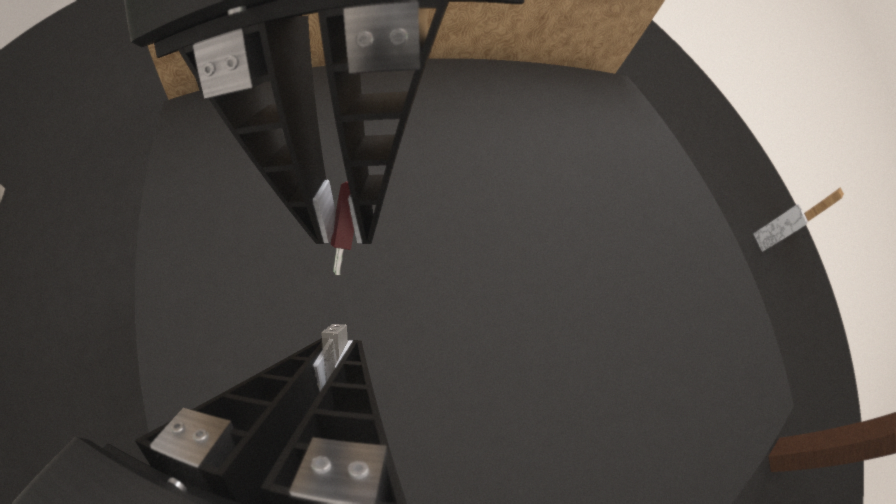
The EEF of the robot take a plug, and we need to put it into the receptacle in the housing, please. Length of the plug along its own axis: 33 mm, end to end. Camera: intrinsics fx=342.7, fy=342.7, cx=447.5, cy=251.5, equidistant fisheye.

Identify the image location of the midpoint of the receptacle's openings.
x=334, y=327

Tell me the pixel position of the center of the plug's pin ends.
x=336, y=273

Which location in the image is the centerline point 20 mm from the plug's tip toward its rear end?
x=344, y=219

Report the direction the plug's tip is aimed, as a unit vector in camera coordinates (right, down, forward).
[-0.17, 0.98, 0.03]

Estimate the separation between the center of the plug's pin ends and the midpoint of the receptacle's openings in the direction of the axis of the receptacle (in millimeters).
20

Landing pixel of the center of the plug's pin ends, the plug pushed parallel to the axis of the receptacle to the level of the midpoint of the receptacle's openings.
x=338, y=324

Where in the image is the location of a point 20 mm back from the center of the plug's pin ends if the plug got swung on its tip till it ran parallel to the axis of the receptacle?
x=336, y=218

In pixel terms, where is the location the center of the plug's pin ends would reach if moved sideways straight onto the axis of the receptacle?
x=332, y=274

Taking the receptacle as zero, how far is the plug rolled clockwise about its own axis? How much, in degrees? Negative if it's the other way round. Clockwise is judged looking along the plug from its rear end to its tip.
-27.7

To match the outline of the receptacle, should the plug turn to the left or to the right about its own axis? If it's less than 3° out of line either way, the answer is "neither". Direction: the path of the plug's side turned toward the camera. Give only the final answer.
left

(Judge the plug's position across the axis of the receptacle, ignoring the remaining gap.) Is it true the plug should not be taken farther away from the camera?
Yes

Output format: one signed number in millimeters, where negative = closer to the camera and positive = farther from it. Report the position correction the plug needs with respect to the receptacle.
-4

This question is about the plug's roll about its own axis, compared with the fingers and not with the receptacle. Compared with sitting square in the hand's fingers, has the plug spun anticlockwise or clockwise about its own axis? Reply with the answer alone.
anticlockwise

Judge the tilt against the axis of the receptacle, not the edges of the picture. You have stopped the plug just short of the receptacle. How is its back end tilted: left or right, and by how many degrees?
Right, 9.2°

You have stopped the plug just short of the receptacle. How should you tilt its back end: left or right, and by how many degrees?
Left, 9.2°

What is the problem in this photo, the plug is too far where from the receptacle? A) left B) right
B
